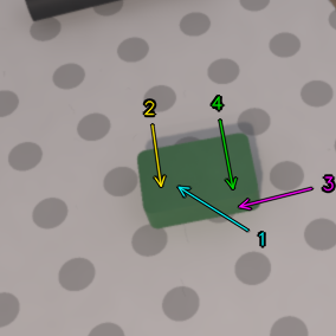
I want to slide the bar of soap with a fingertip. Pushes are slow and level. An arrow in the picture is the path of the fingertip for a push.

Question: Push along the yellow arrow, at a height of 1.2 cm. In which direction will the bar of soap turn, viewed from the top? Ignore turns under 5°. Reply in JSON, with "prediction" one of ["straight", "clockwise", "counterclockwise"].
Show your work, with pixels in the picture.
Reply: The push goes from [152, 124] to [161, 186].
In the picture, it goes mostly down.
The center of mass is at [199, 180].
The push's line passes left of the center of mass.
Pushing down, left of the center of mass, turns it counterclockwise.
Answer: {"prediction": "counterclockwise"}
